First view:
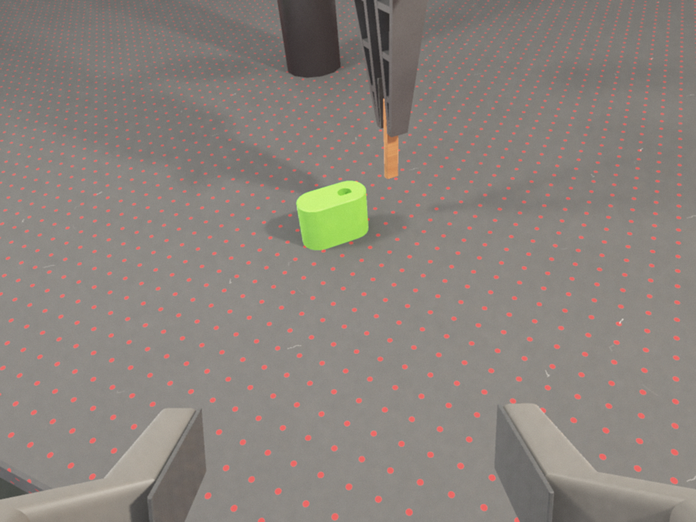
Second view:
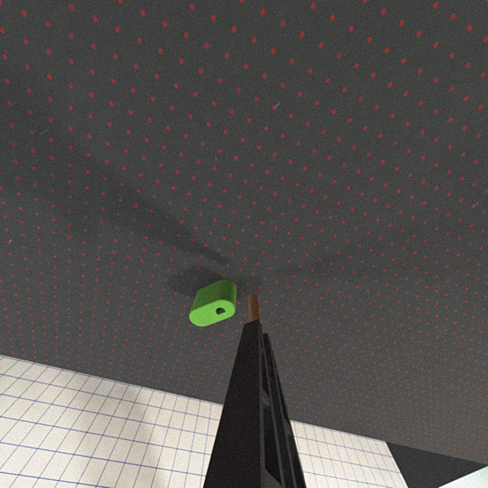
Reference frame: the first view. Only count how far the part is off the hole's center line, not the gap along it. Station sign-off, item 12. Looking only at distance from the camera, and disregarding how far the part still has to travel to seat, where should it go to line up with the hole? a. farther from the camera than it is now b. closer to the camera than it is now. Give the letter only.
b
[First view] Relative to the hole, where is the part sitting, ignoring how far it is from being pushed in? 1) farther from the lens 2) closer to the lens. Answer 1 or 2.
1
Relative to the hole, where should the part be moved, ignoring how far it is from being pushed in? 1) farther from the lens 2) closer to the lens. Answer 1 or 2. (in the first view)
2
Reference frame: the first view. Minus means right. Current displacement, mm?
-31.4 mm
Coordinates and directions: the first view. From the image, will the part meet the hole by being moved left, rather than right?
Yes
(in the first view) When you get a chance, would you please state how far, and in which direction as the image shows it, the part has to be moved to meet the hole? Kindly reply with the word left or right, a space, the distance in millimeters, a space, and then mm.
left 31.4 mm
